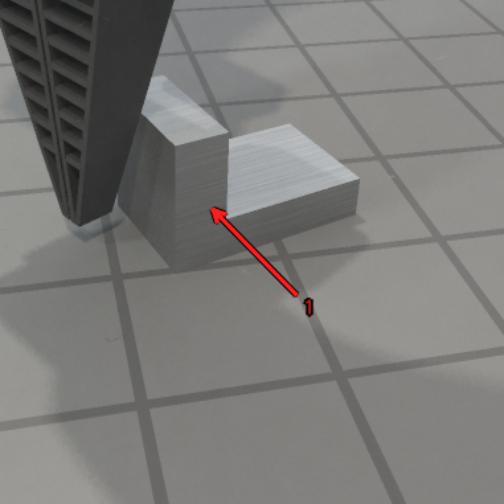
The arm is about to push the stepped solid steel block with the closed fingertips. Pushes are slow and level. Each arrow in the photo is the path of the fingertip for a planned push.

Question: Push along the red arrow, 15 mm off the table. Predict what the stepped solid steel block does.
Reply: It slides, and turns clockwise by about 20° (seen from above).
